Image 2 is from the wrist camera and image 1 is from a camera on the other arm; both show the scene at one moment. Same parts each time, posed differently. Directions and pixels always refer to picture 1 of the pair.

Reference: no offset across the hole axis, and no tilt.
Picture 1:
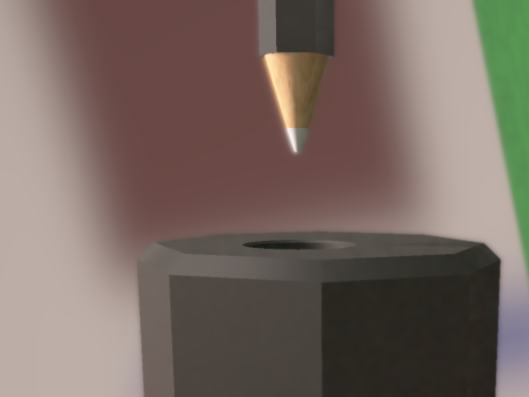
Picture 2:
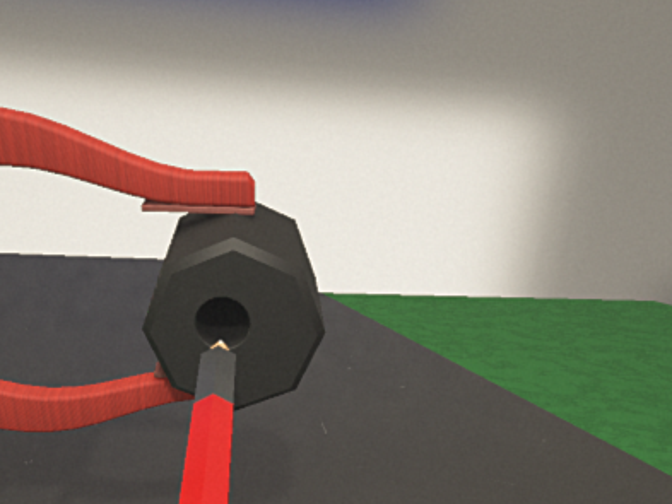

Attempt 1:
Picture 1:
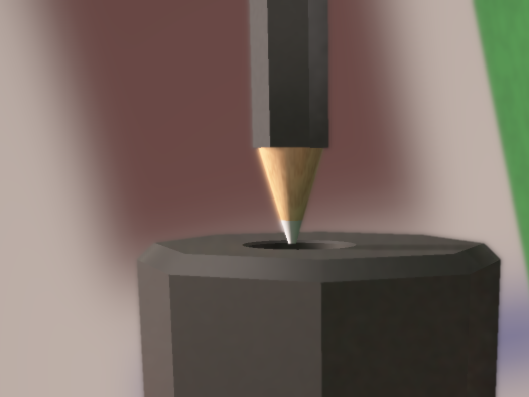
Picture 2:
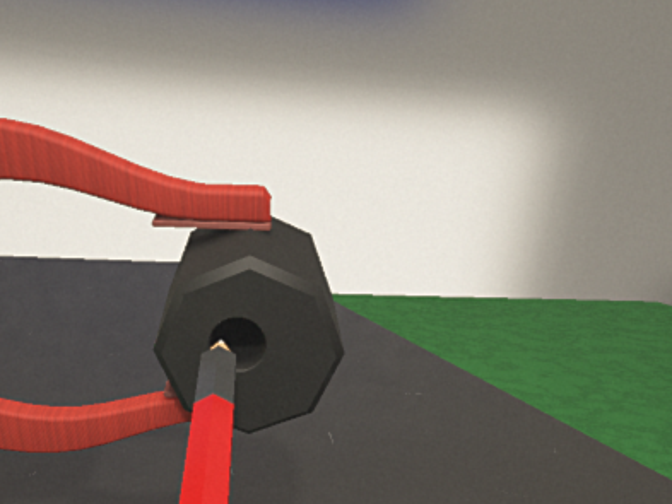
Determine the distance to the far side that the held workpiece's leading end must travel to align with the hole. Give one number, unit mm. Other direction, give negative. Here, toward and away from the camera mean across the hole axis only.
4.1
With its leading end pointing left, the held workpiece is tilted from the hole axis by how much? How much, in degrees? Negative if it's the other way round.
0
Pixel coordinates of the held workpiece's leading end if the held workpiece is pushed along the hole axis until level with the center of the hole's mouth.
[292, 247]

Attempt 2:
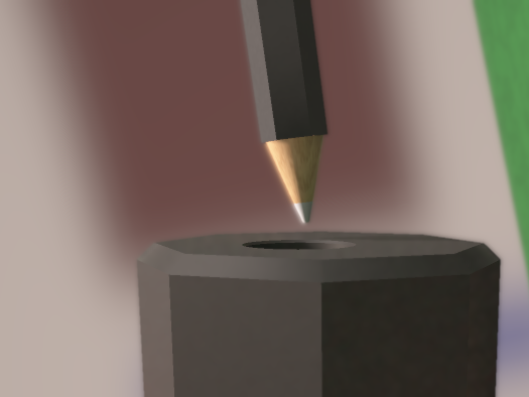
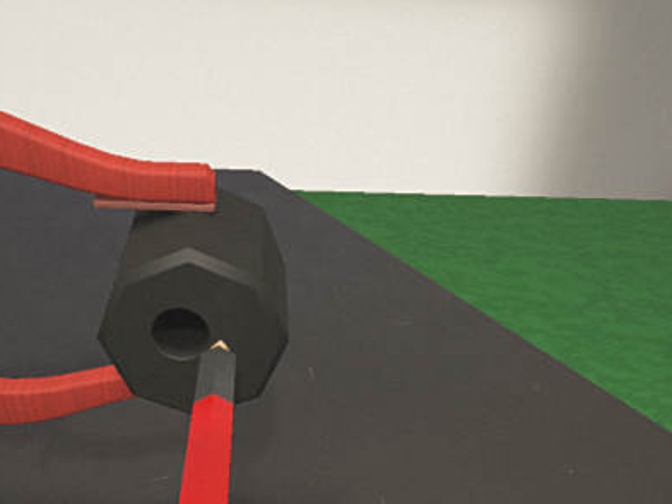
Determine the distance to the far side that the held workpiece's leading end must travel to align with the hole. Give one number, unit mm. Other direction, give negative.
-10.1
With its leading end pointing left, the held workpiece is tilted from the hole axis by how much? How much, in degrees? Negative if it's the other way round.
-7
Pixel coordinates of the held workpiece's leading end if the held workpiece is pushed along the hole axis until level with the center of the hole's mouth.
[306, 238]
